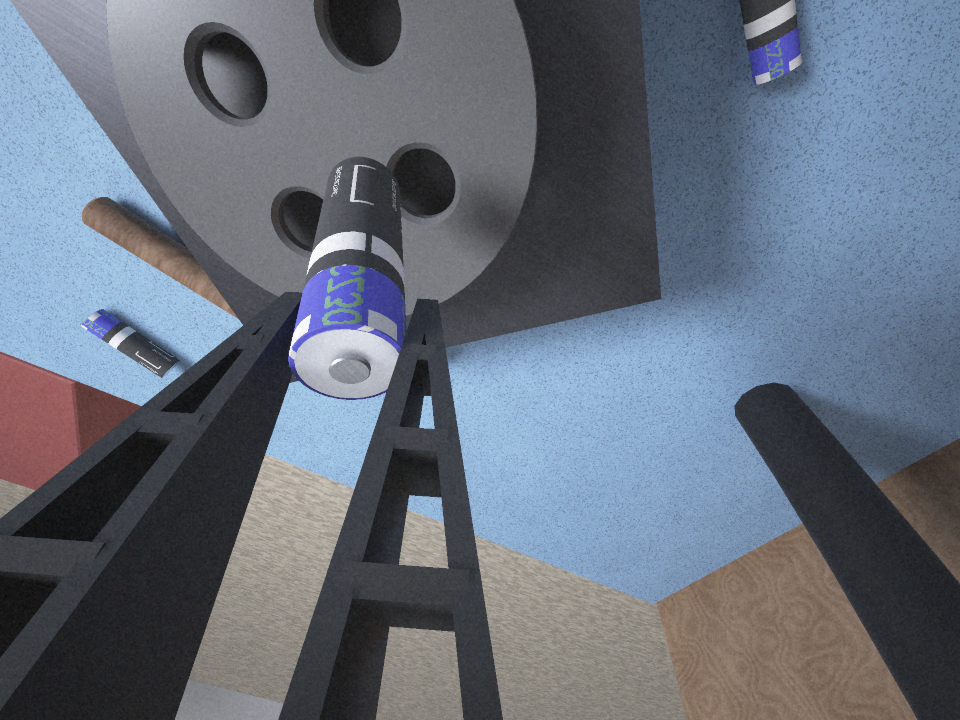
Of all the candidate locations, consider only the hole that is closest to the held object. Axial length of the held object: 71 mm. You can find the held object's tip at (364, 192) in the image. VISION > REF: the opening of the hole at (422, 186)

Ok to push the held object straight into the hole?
No. Tilt the held object's back end 13° left and 13° up in the image, pivoting on its tip. Move the held object 11.6 mm right and 3.4 mm down in the image. Then guide it straight in.
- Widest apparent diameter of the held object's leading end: 76 px
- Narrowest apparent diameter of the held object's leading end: 65 px
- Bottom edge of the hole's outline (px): (424, 219)
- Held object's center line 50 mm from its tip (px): (355, 298)
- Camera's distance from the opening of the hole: 15.9 cm
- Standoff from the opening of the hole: 27.6 mm
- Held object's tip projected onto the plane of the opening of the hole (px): (389, 175)
